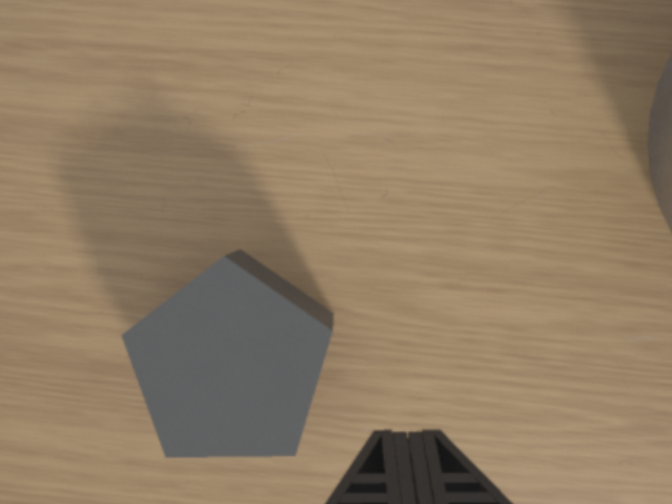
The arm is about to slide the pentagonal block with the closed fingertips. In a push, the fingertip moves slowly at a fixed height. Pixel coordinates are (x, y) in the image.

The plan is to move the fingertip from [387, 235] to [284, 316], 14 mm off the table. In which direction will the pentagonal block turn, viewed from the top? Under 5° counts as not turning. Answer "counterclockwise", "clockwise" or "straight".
straight
